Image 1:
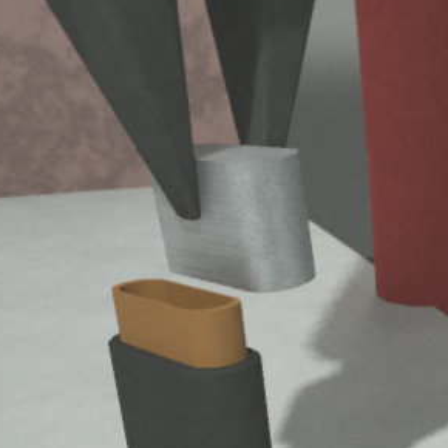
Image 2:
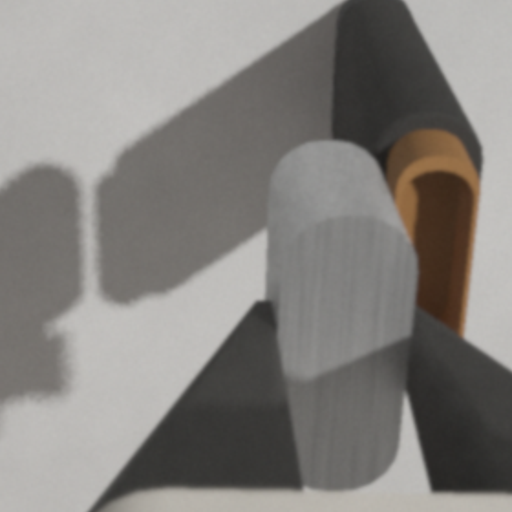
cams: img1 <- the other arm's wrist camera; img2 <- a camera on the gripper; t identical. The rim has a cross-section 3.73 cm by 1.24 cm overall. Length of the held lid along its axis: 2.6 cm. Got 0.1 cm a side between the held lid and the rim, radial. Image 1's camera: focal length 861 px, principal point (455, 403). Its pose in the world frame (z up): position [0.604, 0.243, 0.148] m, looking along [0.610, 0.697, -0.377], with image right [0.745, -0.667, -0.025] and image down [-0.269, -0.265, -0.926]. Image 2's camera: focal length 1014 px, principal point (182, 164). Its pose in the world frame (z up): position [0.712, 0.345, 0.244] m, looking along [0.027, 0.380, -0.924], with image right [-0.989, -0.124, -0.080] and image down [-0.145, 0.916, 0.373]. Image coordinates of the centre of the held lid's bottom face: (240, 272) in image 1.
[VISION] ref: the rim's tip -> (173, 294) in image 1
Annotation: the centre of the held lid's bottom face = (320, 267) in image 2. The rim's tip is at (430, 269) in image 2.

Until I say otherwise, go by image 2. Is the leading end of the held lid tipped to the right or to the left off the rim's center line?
left
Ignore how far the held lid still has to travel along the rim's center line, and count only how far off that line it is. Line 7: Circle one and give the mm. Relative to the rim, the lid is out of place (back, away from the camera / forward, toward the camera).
Forward, toward the camera, 4 mm
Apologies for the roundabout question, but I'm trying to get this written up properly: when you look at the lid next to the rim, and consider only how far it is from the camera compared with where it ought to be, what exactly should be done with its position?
Move it farther from the camera
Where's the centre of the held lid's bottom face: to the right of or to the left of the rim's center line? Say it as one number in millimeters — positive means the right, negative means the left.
-16
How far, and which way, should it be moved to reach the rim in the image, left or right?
16 mm right
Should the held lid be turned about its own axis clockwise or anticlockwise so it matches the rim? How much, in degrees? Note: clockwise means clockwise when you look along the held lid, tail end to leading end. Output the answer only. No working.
1 deg anticlockwise
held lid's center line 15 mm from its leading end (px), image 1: (228, 205)
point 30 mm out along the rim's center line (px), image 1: (151, 146)
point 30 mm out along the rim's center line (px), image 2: (465, 379)
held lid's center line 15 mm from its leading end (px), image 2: (332, 317)
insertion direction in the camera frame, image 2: [0.08, -0.37, 0.92]
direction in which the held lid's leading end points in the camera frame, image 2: [0.02, -0.38, 0.93]
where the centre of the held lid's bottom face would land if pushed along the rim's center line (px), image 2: (320, 263)
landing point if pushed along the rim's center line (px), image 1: (241, 278)
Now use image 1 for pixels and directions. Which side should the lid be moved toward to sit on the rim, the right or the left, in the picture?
left
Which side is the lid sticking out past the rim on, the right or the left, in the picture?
right
